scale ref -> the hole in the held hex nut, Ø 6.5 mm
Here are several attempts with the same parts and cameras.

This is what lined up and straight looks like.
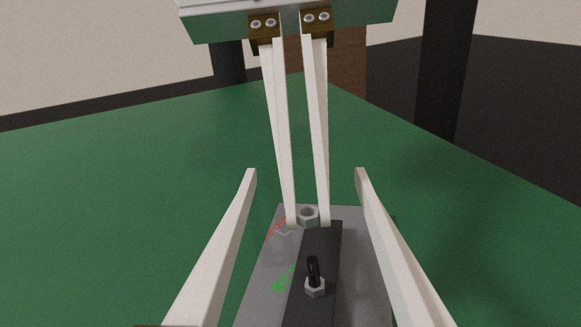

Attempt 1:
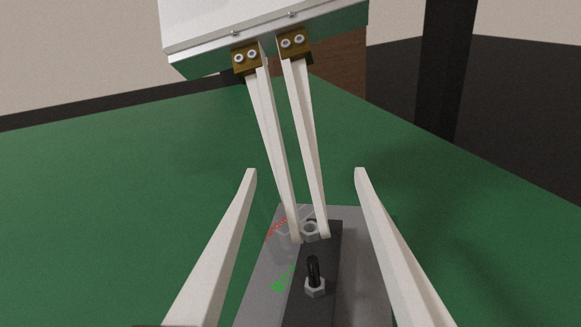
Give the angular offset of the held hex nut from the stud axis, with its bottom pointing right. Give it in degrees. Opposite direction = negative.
0
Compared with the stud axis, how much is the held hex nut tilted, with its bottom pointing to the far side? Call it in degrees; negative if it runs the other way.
0
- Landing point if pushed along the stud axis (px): [311, 241]
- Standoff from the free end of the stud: 4 mm

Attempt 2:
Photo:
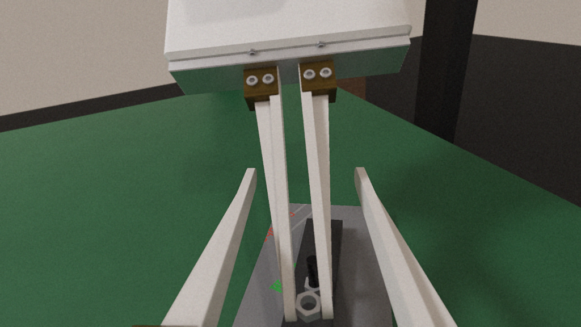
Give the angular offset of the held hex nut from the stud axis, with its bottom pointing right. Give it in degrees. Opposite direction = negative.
-2
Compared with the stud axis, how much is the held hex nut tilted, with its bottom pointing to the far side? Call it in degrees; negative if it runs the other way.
3
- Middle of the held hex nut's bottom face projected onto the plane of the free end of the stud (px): [309, 312]
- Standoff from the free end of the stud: 2 mm

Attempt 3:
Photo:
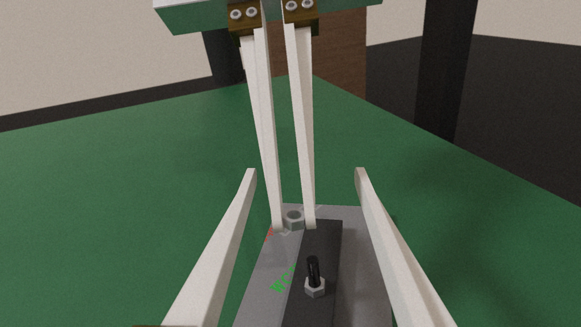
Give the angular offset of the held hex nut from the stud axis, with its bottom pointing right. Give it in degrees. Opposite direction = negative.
-6
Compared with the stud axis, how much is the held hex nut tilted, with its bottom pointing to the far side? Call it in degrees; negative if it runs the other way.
-2
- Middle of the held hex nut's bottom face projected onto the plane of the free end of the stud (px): [299, 260]
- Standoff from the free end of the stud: 23 mm

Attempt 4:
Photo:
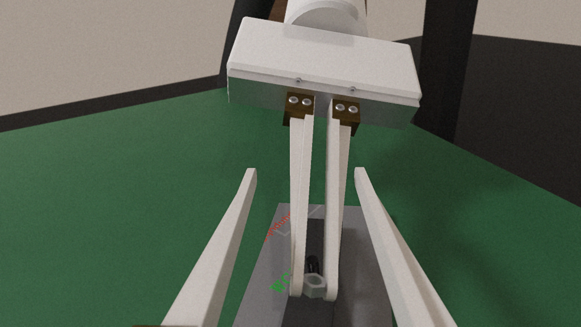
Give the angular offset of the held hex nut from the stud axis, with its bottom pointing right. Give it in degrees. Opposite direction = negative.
-15
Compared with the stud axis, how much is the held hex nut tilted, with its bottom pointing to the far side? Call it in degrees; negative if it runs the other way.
-16
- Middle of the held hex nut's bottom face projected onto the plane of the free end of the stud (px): [312, 293]
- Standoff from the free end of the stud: 2 mm

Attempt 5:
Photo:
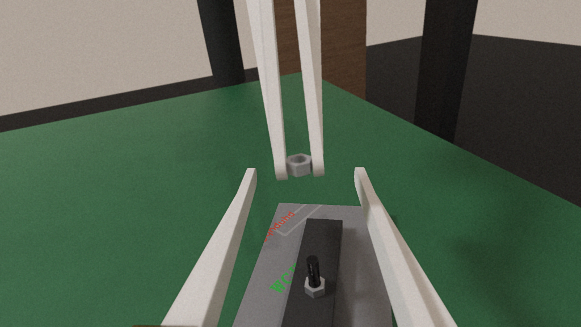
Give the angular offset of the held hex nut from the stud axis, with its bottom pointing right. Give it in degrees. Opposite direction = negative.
-1
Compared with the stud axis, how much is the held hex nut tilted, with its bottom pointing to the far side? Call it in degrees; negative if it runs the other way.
-3
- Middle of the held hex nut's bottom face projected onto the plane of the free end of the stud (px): [309, 259]
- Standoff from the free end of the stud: 50 mm

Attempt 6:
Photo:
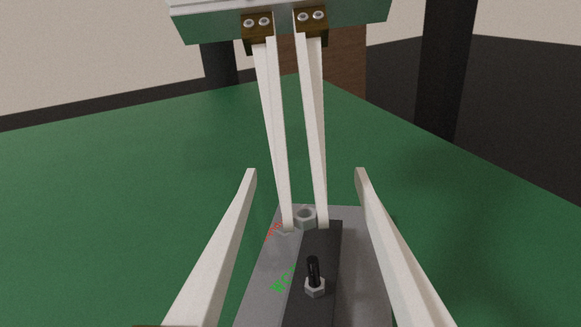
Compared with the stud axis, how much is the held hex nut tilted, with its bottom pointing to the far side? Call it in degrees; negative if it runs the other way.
-3
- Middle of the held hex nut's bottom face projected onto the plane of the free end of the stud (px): [310, 266]
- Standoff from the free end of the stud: 27 mm

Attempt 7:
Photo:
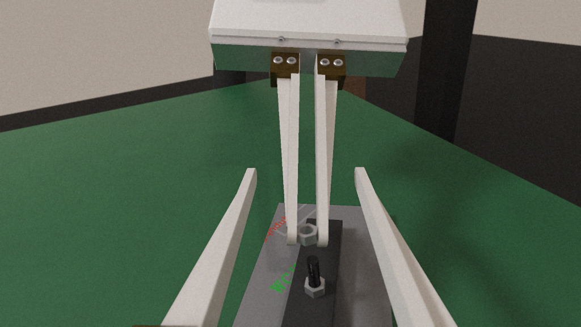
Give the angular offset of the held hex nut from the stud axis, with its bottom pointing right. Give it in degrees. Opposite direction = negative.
0
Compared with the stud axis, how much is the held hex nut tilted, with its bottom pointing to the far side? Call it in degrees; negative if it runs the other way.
-6
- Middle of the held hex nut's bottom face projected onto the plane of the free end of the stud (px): [309, 257]
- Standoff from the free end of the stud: 12 mm
